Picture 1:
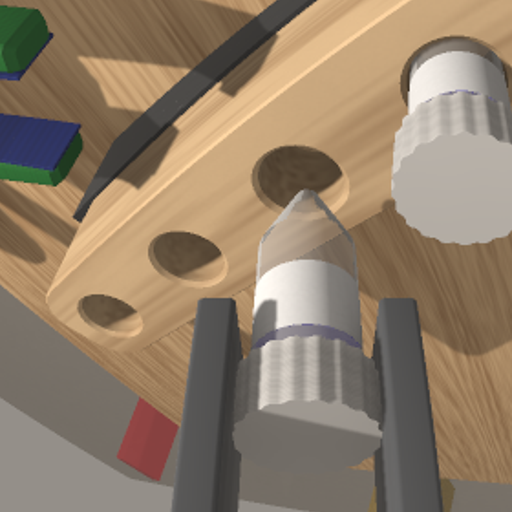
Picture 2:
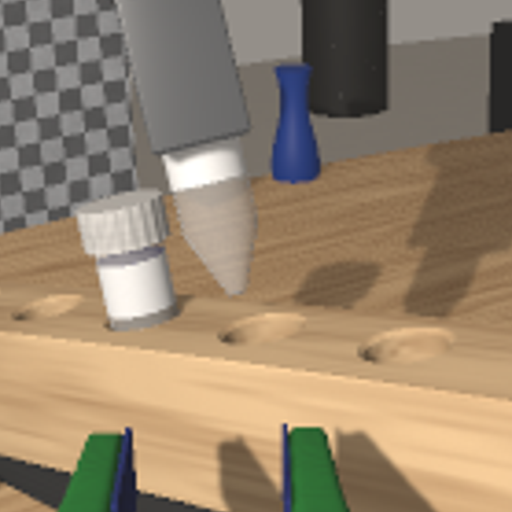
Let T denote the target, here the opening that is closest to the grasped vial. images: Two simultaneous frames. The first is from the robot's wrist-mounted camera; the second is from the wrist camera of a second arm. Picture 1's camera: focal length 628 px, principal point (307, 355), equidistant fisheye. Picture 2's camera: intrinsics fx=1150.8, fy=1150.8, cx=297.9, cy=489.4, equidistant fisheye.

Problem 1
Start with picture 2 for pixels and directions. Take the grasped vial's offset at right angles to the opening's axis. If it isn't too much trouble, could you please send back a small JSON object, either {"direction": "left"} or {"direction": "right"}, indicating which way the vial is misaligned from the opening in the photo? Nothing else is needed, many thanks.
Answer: {"direction": "left"}
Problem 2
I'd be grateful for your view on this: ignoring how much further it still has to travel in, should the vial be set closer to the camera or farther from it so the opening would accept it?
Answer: closer
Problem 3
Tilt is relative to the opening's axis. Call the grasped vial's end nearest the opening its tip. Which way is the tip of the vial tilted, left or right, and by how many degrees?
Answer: Right, 3 degrees
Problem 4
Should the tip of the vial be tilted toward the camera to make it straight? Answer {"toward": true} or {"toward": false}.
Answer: {"toward": false}
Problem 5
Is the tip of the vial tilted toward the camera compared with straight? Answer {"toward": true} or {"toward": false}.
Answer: {"toward": true}
